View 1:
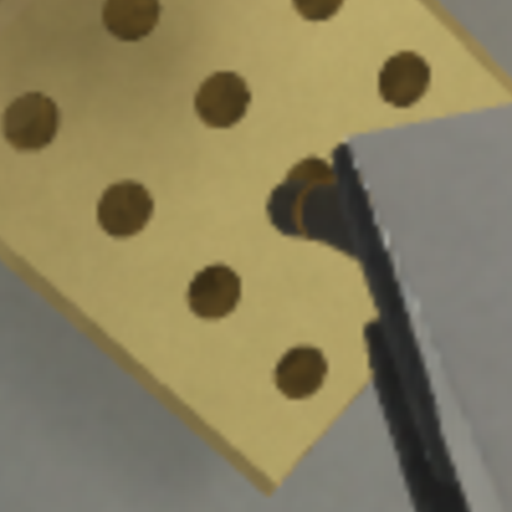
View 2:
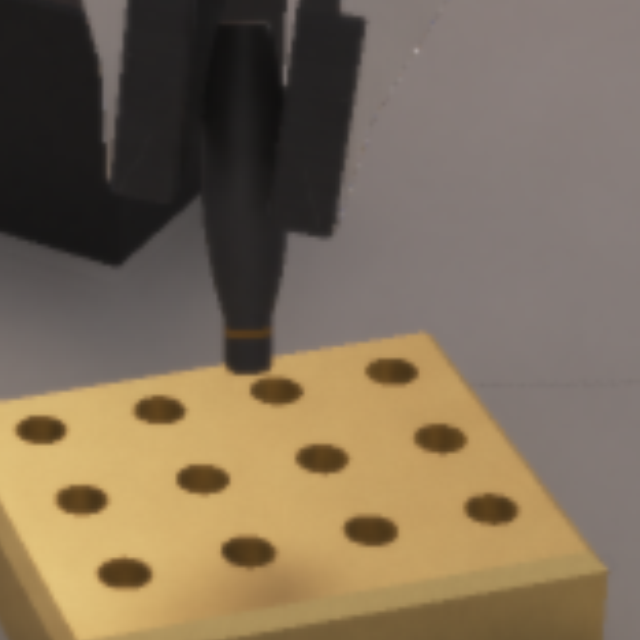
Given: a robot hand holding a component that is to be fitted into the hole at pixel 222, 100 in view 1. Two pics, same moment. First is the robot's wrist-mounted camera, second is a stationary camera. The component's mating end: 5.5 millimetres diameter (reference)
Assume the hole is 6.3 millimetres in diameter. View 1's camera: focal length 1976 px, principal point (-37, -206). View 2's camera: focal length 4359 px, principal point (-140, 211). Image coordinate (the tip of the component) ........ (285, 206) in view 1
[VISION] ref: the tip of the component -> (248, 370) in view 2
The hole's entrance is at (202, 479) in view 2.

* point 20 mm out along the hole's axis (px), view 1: (308, 161)
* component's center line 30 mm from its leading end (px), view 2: (244, 106)
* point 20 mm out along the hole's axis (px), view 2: (207, 331)
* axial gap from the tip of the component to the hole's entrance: 16.8 mm
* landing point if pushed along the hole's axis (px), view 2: (244, 495)
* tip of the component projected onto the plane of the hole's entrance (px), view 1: (215, 151)
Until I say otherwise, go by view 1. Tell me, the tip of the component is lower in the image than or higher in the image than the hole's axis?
lower
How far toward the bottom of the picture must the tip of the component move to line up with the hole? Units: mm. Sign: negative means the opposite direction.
-5.5
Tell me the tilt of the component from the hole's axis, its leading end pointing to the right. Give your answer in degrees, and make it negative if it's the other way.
-18
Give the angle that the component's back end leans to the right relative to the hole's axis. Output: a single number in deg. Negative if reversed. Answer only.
+18
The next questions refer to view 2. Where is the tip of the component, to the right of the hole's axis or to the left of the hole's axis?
right
